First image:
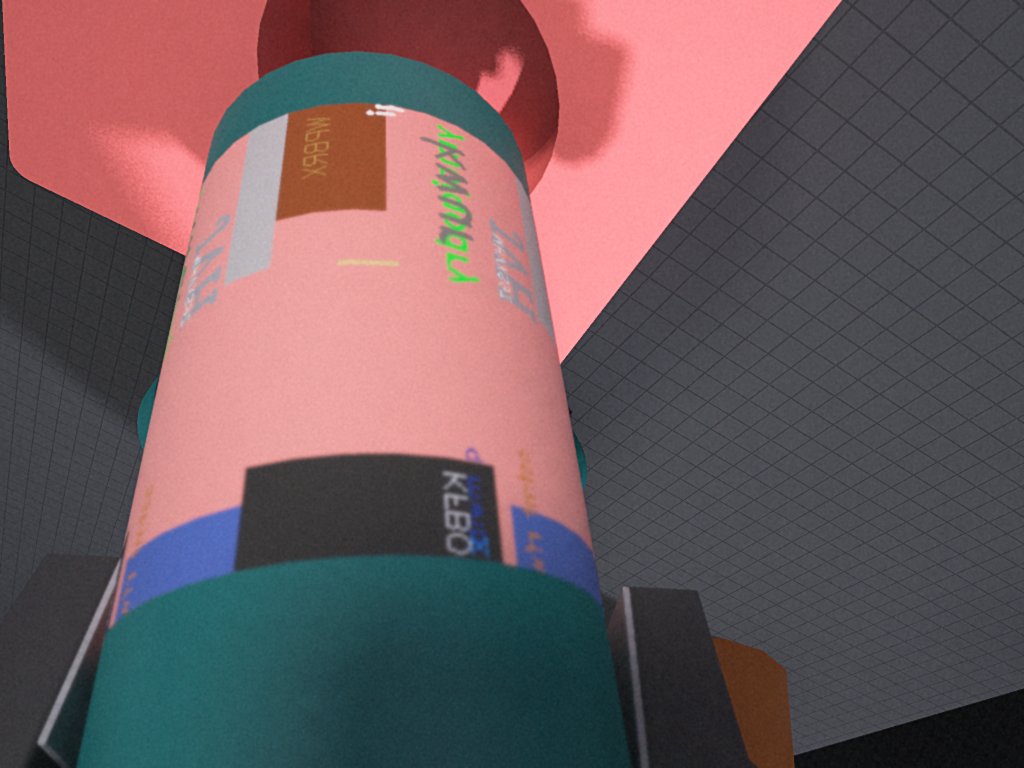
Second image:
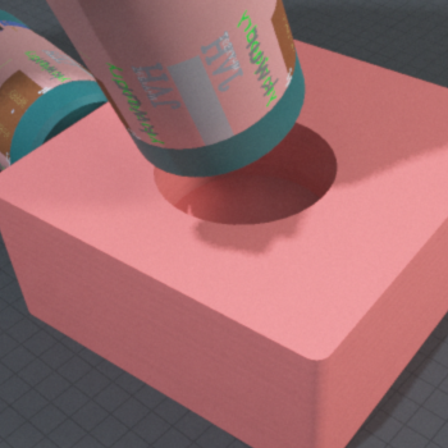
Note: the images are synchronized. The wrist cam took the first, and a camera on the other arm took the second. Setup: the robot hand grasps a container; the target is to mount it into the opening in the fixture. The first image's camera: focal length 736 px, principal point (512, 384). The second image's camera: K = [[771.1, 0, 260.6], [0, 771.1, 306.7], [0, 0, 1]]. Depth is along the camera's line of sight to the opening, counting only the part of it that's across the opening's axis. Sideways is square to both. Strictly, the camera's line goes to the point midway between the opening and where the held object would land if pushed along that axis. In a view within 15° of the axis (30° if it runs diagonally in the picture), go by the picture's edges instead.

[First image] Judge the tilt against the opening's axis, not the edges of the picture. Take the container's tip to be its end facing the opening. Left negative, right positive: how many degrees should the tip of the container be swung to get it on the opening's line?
19.9°
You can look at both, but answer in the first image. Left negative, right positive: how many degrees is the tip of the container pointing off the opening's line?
-19.9°
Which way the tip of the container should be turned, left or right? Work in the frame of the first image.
It should be turned to the right.
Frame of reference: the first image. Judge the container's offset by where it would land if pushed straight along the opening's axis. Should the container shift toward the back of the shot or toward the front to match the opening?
Toward the front
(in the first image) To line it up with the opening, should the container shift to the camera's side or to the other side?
the camera's side
